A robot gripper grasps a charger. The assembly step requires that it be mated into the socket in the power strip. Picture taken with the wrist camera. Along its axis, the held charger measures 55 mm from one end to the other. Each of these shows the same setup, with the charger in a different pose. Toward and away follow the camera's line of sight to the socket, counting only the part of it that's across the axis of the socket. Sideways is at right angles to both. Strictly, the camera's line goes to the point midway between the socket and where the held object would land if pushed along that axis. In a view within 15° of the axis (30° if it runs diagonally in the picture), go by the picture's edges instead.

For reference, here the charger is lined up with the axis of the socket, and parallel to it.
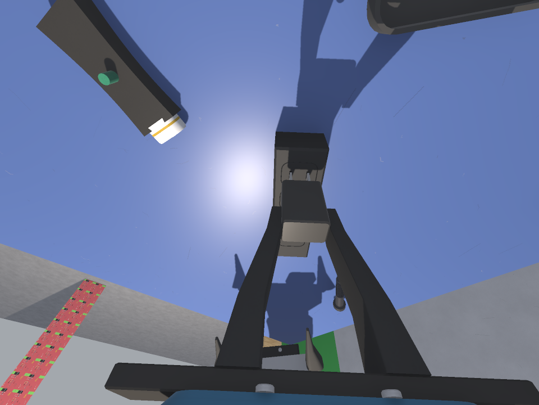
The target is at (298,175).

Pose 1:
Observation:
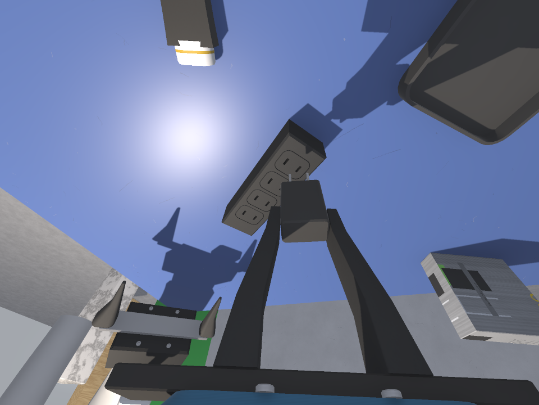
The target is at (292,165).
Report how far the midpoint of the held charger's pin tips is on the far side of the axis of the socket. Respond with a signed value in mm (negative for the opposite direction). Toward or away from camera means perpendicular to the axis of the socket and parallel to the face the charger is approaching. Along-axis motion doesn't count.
-4
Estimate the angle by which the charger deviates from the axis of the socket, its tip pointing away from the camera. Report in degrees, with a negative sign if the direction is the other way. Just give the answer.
2
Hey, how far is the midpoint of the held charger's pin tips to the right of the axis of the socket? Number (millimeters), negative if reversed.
5
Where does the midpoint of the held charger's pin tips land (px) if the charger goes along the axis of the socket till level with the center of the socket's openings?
(297,161)
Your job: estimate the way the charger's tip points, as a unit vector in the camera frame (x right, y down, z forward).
[0.02, -0.62, 0.78]

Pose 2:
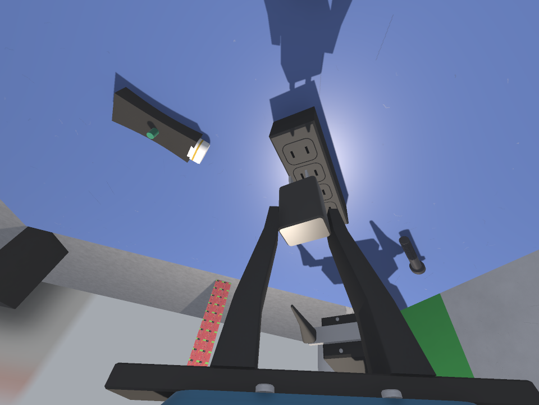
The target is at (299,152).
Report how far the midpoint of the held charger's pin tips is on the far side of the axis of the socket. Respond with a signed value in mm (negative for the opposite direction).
2
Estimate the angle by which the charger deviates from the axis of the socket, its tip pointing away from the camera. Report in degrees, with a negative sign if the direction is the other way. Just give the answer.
5
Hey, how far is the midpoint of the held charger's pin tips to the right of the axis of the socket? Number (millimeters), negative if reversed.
1
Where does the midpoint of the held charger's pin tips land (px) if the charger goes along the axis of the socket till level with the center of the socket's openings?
(300,154)
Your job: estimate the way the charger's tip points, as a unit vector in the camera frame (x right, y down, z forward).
[0.03, -0.63, 0.78]

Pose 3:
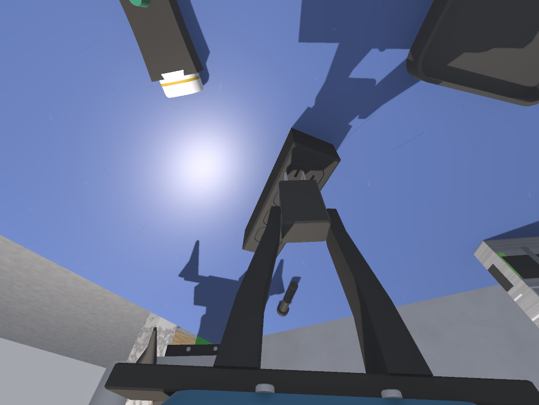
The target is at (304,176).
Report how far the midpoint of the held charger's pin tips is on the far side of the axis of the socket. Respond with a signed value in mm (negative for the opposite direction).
-4
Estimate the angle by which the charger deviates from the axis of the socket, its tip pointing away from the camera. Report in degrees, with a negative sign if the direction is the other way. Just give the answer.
-2
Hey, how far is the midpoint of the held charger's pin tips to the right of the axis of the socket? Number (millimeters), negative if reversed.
-8
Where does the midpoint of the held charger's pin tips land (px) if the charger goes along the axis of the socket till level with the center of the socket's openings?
(293,173)
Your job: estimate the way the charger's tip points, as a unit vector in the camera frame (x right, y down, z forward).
[-0.05, -0.64, 0.77]

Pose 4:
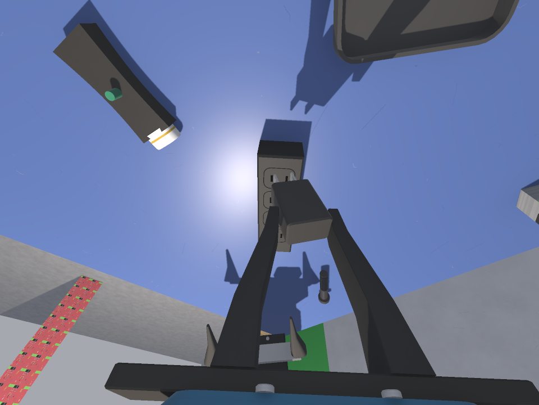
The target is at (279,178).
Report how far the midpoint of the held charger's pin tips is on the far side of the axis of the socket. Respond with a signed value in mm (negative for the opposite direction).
-15
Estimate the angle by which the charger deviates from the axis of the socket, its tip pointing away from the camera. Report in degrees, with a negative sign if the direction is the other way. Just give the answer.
0
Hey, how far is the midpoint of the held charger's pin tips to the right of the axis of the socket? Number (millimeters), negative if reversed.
3
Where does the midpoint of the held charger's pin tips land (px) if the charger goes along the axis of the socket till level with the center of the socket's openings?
(282,163)
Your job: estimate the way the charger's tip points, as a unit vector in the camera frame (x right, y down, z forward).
[-0.24, -0.61, 0.75]

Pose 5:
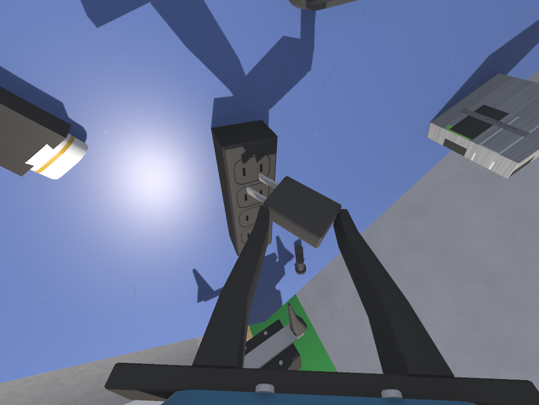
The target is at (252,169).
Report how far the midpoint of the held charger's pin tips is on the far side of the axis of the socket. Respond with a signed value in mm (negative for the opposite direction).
-2
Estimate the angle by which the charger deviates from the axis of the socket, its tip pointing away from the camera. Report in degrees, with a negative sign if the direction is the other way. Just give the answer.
-18
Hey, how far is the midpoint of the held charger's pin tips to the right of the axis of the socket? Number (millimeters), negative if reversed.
-4
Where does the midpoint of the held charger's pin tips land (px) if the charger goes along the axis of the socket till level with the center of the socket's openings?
(246,171)
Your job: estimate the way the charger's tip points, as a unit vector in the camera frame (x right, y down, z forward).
[-0.82, -0.48, 0.32]

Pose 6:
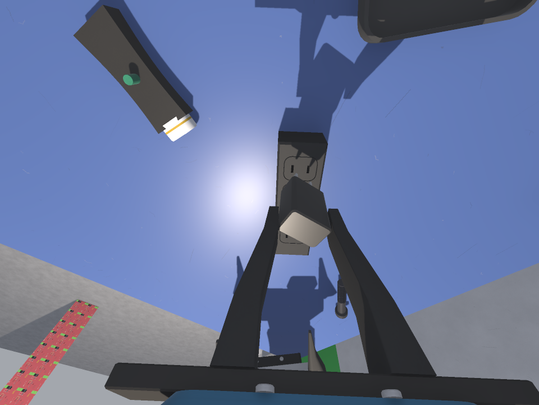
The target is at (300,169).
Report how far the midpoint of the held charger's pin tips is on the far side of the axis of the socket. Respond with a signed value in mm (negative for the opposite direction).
2
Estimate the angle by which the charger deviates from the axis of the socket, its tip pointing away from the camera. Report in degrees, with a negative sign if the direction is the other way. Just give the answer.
1
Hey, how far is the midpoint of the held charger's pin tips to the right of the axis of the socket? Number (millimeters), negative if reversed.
0
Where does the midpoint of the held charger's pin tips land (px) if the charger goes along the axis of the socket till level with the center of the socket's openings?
(300,171)
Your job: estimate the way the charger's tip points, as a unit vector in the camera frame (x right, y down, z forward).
[0.07, -0.55, 0.83]

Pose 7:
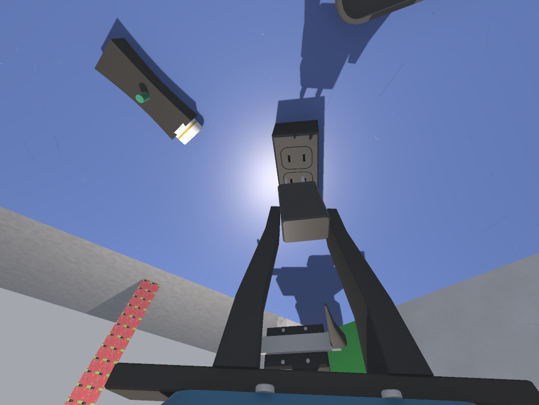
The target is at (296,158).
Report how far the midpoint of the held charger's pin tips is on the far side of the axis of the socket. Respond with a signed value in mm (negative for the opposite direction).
2
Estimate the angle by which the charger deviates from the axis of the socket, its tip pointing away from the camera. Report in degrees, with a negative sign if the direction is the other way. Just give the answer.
6
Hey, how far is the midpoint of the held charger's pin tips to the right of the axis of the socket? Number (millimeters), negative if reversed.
-1
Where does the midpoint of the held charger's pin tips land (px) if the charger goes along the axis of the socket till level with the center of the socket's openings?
(295,160)
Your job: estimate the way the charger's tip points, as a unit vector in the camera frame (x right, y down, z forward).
[-0.04, -0.55, 0.84]
